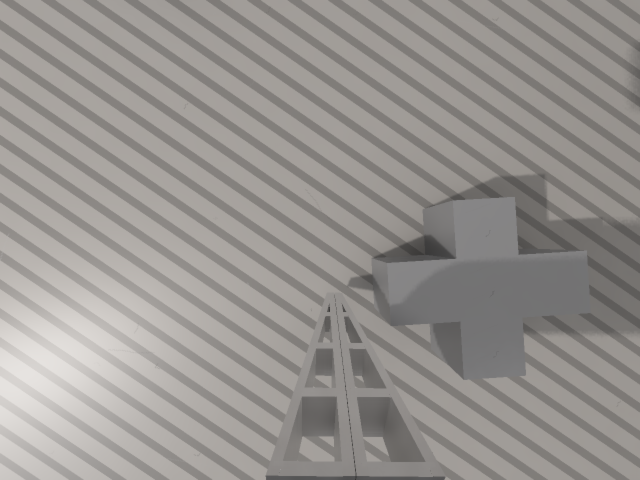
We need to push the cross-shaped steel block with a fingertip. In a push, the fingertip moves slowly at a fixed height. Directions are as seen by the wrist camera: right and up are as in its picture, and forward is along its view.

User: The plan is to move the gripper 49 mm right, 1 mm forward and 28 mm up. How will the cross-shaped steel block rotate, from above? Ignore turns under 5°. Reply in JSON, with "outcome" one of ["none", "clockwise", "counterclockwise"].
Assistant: {"outcome": "clockwise"}

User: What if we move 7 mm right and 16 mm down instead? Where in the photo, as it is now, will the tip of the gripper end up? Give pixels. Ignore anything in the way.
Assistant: (346, 326)

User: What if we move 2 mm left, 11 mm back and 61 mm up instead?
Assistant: (332, 173)

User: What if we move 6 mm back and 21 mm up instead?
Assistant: (334, 257)

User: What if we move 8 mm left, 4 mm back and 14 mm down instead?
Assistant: (319, 325)

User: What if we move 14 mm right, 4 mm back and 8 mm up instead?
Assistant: (362, 282)

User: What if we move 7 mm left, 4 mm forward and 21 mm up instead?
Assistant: (319, 255)
